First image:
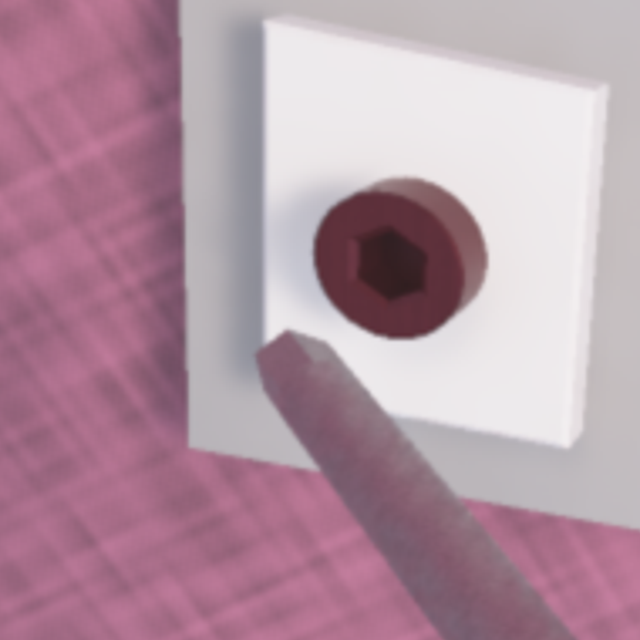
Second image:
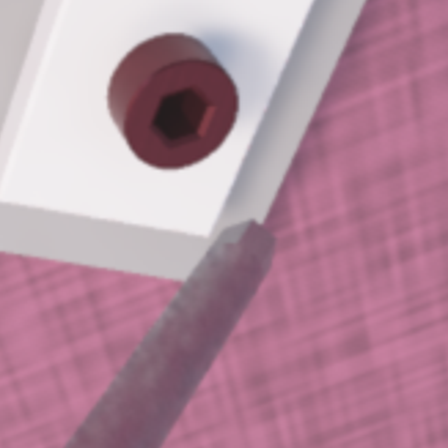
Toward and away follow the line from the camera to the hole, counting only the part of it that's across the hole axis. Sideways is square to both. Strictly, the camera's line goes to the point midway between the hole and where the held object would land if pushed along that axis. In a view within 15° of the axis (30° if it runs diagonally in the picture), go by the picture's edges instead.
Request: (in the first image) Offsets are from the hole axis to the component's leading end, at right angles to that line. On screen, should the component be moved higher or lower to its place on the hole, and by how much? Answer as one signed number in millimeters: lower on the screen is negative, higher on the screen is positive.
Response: +1 mm
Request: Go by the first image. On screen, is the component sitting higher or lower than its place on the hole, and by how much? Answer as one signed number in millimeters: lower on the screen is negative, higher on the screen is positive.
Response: -1 mm
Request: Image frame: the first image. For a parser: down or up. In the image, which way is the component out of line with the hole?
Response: down
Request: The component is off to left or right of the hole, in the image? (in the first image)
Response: Right
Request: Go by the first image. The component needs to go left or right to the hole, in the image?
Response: Left
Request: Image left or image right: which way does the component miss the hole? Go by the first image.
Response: Image right
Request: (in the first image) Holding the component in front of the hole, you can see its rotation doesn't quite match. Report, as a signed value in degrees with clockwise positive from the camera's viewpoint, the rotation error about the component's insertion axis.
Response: -12 degrees
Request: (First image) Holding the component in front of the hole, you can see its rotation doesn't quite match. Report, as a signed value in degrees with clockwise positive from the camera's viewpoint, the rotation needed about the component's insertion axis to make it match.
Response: +12 degrees
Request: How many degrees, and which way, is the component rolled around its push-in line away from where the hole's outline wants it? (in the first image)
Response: 12° counterclockwise.
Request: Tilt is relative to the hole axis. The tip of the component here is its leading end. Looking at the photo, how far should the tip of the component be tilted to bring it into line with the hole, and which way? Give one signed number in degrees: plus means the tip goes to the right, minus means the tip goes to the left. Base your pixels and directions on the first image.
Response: 32°
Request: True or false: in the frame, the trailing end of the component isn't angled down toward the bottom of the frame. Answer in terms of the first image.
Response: False
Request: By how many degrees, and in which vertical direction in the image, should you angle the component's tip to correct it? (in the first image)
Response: 7° down
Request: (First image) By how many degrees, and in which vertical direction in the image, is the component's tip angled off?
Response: 7° up
